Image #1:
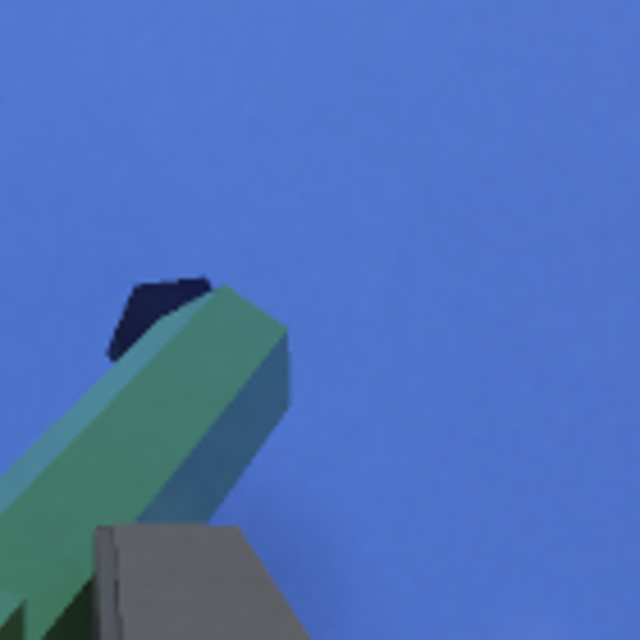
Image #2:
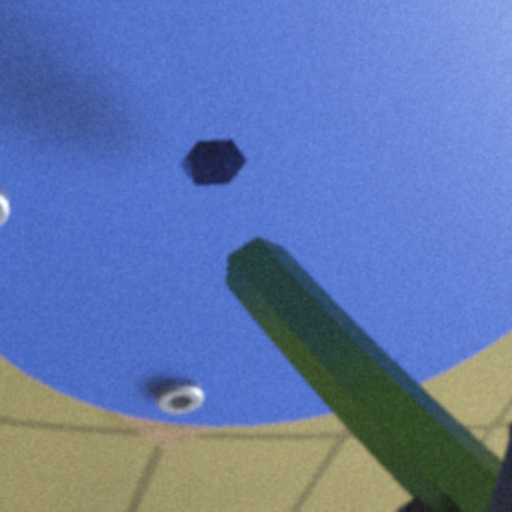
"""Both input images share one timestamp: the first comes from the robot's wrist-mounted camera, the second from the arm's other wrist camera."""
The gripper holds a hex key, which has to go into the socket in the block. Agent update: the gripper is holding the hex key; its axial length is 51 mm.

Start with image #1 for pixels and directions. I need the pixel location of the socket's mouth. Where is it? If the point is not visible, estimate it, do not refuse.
(177, 345)

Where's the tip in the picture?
(226, 360)

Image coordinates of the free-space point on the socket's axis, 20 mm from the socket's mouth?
(214, 488)

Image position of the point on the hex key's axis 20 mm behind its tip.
(128, 475)

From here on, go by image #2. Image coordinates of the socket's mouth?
(213, 163)

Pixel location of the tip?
(252, 262)

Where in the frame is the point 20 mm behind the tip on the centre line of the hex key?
(365, 387)

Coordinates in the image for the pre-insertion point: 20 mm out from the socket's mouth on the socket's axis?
(257, 306)

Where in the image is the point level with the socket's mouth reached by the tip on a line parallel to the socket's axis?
(227, 181)

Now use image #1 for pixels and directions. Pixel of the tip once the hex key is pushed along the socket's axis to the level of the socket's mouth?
(203, 285)

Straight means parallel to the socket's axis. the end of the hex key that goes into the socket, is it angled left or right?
right

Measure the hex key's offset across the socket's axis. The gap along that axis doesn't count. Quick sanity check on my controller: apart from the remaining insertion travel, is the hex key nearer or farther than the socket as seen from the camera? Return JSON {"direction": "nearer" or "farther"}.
{"direction": "nearer"}

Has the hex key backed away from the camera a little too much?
No

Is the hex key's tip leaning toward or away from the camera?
It's leaning away from the camera.

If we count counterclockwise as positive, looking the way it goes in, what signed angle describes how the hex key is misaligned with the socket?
24°

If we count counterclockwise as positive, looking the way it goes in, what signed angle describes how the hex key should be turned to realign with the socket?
-24°

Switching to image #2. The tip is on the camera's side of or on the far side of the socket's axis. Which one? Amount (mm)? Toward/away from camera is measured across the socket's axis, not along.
3 mm to the far side

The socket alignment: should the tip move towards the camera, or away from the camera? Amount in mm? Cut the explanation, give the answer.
3 mm towards
